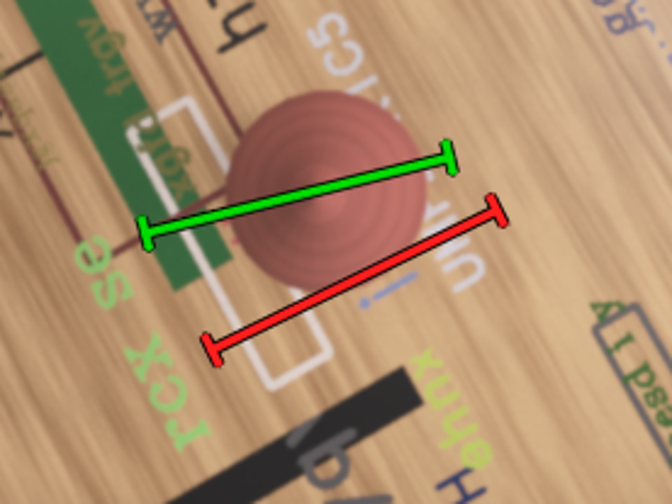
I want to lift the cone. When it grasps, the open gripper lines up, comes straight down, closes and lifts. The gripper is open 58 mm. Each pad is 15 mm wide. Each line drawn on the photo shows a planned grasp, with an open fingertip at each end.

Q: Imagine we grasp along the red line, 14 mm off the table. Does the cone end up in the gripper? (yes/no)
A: no
